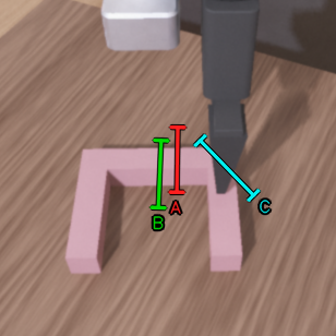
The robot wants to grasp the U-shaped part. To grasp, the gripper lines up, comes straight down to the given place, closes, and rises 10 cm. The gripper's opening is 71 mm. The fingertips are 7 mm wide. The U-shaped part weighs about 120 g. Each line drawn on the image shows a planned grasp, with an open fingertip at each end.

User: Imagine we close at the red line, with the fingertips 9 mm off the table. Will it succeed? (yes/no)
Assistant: yes
